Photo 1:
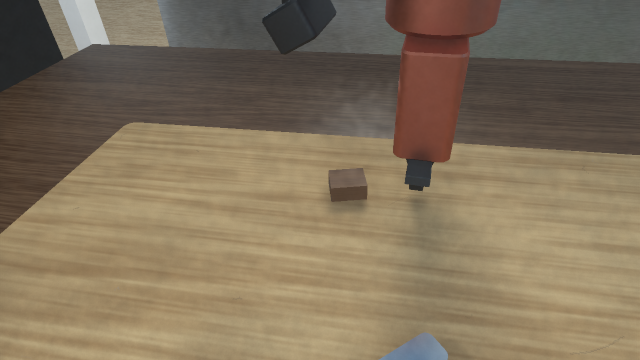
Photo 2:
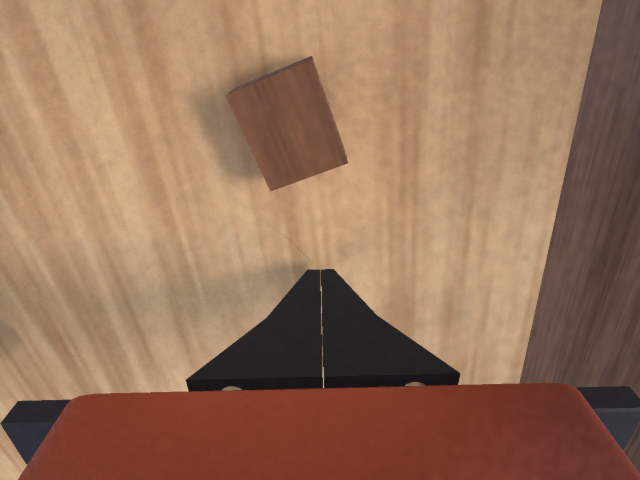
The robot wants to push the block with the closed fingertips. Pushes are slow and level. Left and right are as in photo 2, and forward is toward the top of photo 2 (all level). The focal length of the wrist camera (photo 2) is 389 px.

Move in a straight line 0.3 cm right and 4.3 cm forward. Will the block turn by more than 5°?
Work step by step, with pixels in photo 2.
The push goes from (320, 280) to (332, 148).
In photo 2, it goes mostly up.
The center of mass is at (290, 125).
The push's line passes right of the center of mass.
Pushing up, right of the center of mass, turns it counterclockwise.
Answer: Yes.
